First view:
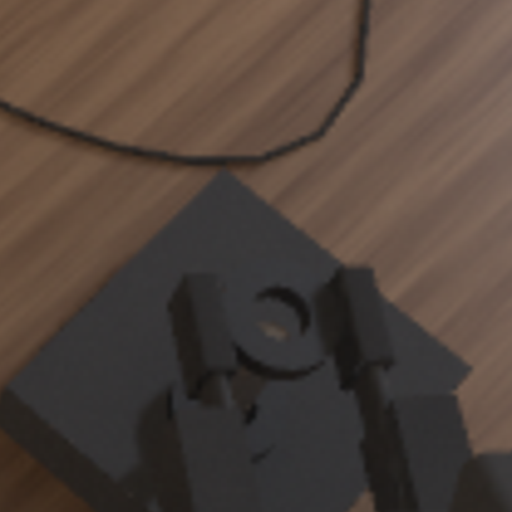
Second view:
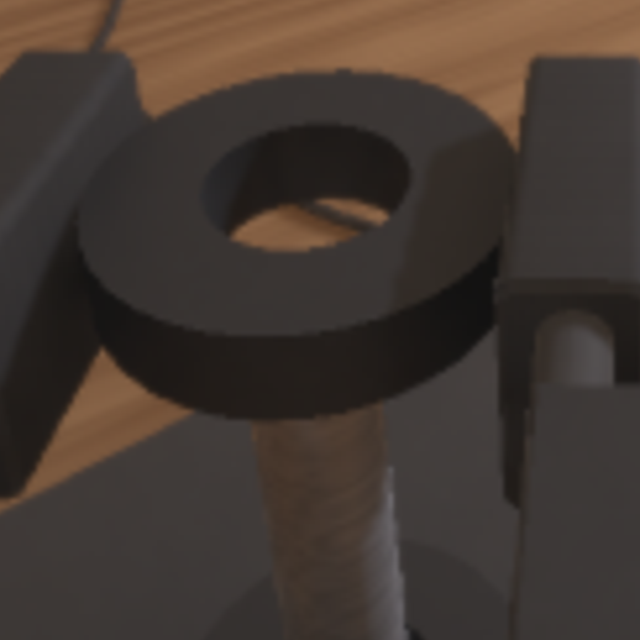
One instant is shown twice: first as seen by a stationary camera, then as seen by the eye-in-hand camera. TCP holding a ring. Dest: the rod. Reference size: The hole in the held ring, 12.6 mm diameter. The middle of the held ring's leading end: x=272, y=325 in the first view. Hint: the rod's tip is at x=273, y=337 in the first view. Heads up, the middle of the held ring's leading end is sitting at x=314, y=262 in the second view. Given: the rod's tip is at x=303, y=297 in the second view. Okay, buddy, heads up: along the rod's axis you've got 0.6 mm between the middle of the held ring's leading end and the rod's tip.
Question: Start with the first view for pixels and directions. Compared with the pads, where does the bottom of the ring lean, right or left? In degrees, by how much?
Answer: Can't tell exactly from this view: probably between 10° left and 31° right. I'd look again from closer, or from another side.
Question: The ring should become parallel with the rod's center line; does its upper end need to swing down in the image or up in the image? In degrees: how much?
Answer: 0°
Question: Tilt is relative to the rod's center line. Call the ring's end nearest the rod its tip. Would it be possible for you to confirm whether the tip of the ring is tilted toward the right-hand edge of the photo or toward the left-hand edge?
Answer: It is tilted toward the left-hand edge.
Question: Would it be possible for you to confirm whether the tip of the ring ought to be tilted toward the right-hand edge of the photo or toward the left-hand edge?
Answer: It ought to be tilted toward the right-hand edge.
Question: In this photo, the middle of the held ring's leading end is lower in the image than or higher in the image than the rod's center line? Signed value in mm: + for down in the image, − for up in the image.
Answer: -3
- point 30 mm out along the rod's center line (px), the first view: x=313, y=276
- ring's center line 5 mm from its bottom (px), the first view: x=279, y=315
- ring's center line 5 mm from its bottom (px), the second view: x=309, y=197
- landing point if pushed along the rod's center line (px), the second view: x=315, y=269
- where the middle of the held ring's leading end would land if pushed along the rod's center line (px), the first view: x=272, y=326
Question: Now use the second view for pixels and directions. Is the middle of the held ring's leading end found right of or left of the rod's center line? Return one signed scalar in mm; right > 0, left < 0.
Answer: 1
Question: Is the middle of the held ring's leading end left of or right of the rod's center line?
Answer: right
